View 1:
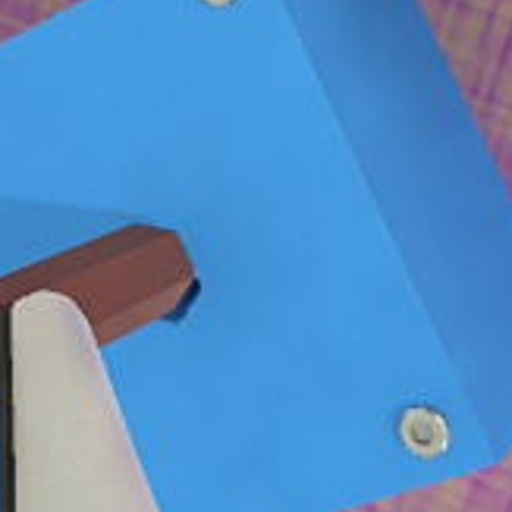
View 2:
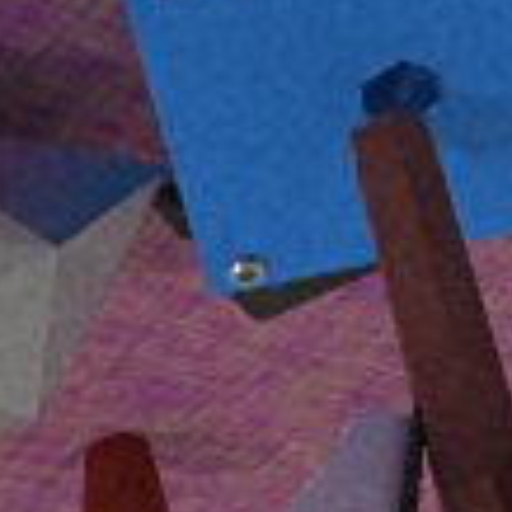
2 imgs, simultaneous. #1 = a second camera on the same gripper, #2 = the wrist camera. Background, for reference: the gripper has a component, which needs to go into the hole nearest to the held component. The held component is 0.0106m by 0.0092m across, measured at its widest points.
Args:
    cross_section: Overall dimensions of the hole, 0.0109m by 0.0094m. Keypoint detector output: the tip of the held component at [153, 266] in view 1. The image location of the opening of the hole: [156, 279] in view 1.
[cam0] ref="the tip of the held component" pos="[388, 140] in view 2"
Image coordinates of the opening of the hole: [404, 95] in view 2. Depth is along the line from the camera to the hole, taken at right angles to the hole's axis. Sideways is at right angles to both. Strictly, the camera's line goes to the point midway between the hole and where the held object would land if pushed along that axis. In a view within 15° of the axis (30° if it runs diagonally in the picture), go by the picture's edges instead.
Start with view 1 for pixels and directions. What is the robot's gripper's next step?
Move the component 1.5 mm toward the bottom of the picture and 3.3 mm away from the viewer. Then slide it straight in.

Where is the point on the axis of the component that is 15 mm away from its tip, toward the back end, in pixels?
[90, 295]

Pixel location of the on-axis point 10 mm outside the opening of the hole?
[116, 299]

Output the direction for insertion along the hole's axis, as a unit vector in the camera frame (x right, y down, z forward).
[0.55, -0.07, 0.83]

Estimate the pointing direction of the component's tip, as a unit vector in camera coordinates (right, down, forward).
[0.54, -0.06, 0.84]

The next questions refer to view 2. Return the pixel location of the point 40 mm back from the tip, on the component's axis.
[472, 438]

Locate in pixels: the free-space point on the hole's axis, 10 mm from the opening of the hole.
[425, 157]

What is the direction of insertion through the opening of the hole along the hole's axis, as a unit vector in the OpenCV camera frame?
[-0.27, -0.79, 0.55]

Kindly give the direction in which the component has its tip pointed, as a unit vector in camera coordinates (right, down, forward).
[-0.25, -0.80, 0.55]

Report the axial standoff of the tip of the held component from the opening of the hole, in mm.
5.1 mm

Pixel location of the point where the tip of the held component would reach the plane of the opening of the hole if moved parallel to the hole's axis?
[379, 109]

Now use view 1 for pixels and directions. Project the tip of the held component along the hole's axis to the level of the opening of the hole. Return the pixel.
[173, 257]

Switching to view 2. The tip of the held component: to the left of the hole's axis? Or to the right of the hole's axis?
Left

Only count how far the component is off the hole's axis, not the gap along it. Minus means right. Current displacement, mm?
3.4 mm
